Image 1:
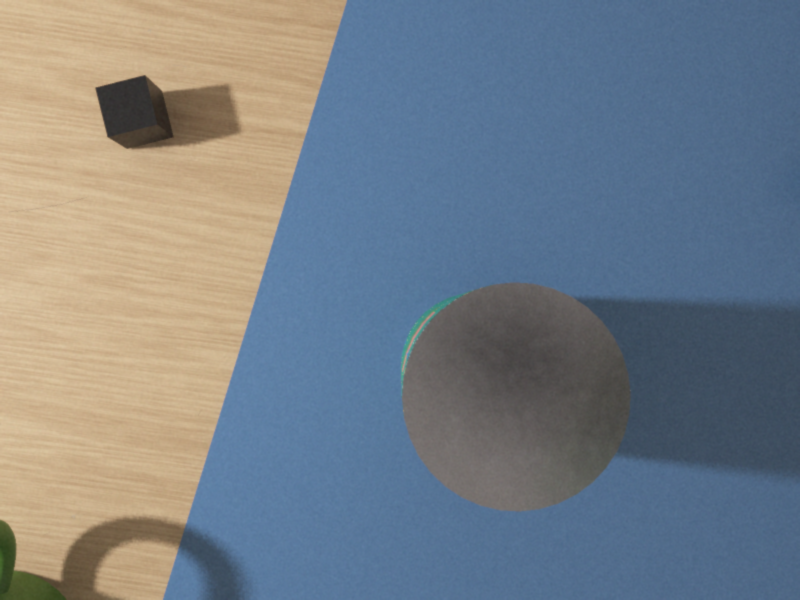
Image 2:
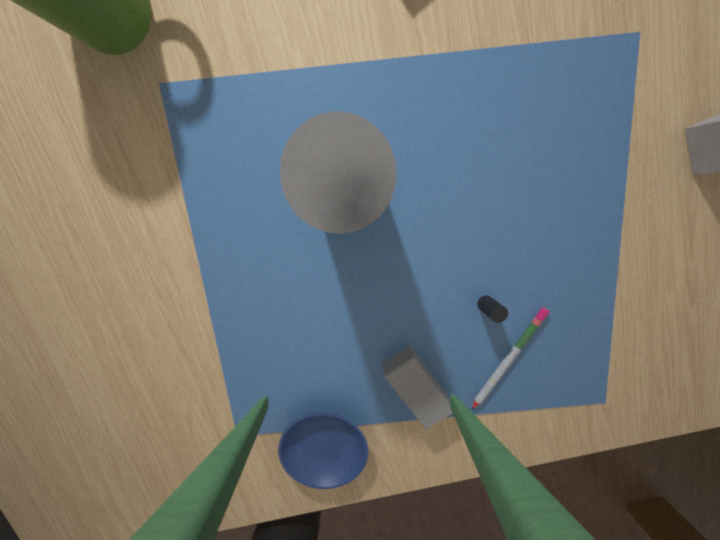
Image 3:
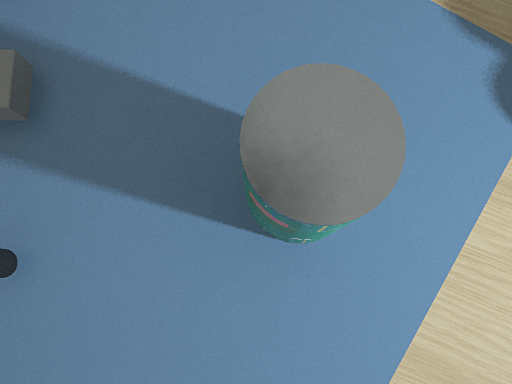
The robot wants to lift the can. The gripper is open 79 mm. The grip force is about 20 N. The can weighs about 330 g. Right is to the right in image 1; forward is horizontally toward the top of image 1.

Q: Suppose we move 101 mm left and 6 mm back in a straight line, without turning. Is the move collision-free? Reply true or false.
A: true
